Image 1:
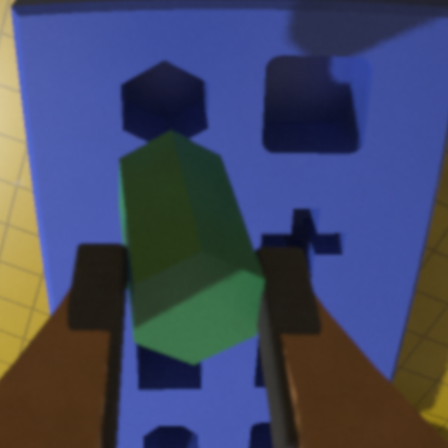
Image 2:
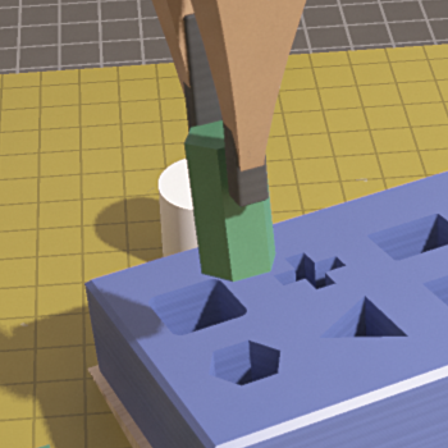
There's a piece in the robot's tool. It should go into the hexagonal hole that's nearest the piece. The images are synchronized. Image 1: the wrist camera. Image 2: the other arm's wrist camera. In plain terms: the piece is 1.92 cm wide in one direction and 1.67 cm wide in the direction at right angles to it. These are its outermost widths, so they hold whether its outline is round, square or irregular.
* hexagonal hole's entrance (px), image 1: x=165, y=106
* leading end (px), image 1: x=169, y=182
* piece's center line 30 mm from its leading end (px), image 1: x=194, y=297
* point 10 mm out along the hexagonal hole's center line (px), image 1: x=165, y=128
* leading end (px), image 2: x=238, y=263
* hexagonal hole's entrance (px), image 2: x=245, y=362
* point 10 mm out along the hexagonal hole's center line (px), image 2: x=241, y=329
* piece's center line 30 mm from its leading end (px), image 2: x=224, y=145
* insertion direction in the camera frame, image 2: [0.10, 0.80, 0.59]
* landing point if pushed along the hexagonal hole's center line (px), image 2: x=247, y=360
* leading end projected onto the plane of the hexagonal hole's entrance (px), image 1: x=166, y=110

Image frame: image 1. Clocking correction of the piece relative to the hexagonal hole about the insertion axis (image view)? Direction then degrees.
CCW 3 deg

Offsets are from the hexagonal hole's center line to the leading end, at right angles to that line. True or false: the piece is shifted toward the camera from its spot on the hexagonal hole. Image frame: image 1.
False

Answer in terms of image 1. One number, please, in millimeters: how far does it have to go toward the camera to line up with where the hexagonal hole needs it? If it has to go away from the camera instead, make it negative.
+0.9 mm

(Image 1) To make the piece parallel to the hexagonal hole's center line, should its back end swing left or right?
left

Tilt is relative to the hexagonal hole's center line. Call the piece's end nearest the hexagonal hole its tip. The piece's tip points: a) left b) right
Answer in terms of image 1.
a

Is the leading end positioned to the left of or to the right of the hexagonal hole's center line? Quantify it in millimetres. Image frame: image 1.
right, 0.3 mm
